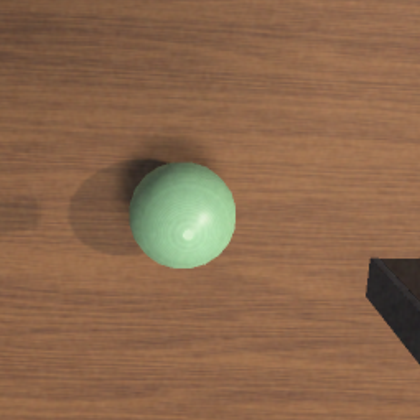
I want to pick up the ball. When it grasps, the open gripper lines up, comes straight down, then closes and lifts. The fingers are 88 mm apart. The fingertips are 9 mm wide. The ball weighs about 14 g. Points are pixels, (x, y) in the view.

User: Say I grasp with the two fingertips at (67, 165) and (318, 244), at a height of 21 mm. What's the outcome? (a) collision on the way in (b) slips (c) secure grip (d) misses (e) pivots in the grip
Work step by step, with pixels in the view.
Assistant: Way in: clear.
The fingers overlap it by 15 mm from their tips.
Width at the pads: 34 mm
Once gripped, the pads press on it about 10° from head-on.
Weight: about 14 g
Center of mass: (182, 215), 5 mm horizontally from the middle of where it's gripped
The pads can hold that.
Answer: c
